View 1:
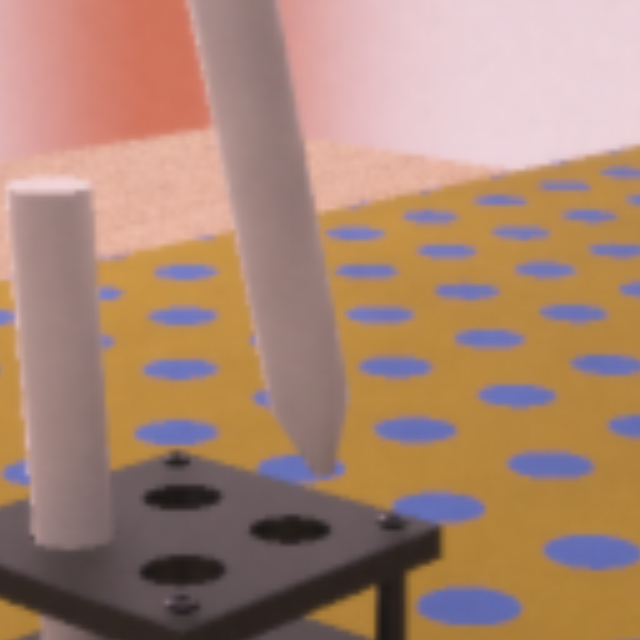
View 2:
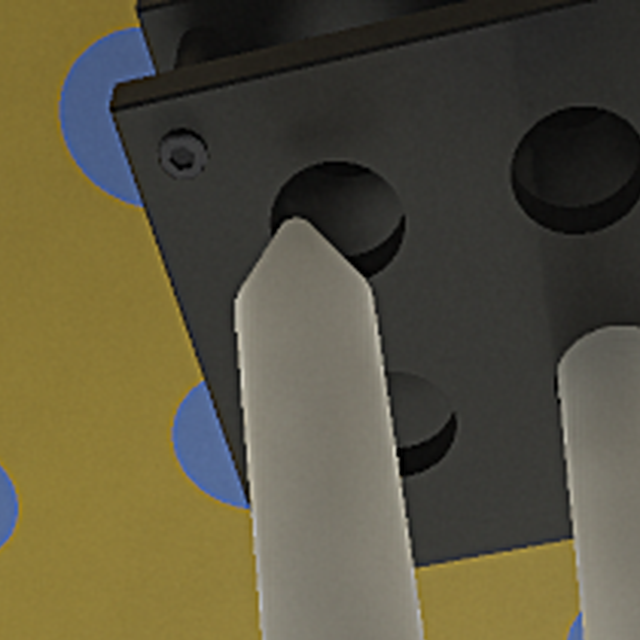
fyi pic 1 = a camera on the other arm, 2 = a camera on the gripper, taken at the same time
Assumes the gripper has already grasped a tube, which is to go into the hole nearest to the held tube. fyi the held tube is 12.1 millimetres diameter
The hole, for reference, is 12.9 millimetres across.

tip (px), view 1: x=323, y=474
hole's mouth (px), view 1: x=290, y=529
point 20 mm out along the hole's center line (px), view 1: x=288, y=400
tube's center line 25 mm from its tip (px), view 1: x=291, y=305
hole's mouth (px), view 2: x=337, y=224
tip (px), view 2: x=295, y=232
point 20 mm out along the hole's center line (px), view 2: x=331, y=333
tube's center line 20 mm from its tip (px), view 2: x=312, y=379
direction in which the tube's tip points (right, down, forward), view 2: [-0.10, -0.78, 0.62]
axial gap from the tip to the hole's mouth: 9.2 mm
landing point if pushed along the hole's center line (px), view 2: x=300, y=184
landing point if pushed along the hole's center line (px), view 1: x=324, y=532

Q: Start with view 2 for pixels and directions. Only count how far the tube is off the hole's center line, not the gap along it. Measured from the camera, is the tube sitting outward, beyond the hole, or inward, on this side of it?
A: Inward

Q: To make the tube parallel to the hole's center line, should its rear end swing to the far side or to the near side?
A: near side

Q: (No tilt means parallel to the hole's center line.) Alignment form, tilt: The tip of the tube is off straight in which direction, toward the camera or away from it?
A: The tip is off straight by 9° toward the camera.

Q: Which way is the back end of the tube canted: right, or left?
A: It's canted right.

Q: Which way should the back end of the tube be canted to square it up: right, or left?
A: It should be canted left.
